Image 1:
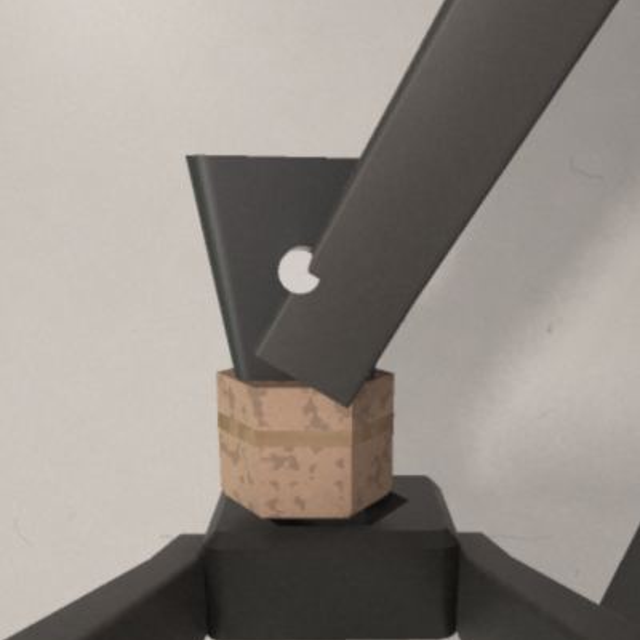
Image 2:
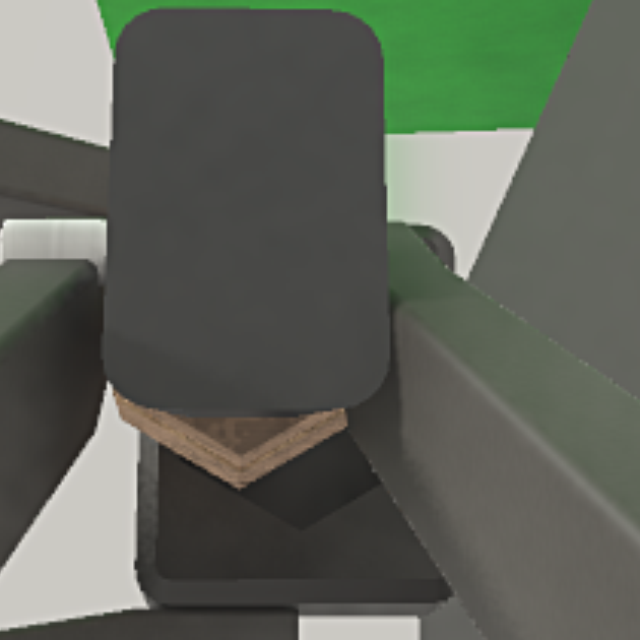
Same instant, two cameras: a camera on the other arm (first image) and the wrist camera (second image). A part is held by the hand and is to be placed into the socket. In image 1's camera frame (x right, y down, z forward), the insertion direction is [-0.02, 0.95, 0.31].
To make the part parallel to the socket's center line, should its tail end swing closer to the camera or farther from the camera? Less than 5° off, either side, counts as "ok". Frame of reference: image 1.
ok
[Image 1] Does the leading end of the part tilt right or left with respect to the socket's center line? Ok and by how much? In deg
left, 0.1°
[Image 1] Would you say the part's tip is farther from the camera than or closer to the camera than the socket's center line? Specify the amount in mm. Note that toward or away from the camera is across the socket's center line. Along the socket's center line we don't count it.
closer, 6.8 mm
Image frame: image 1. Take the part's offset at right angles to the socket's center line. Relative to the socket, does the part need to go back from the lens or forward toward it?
Back from the lens, 6.8 mm.
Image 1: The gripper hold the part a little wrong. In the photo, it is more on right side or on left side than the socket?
Left side
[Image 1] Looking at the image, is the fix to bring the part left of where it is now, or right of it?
The fix is to bring it right.
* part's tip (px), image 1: (307, 493)
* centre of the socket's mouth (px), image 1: (325, 500)
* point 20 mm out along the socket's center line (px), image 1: (324, 392)
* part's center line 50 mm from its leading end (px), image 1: (303, 187)
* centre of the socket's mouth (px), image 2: (300, 390)
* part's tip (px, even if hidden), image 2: (240, 355)
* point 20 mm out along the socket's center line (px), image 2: (309, 348)
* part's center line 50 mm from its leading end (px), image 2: (247, 215)
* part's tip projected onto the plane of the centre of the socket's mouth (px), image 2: (239, 363)
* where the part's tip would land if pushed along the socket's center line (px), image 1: (307, 513)
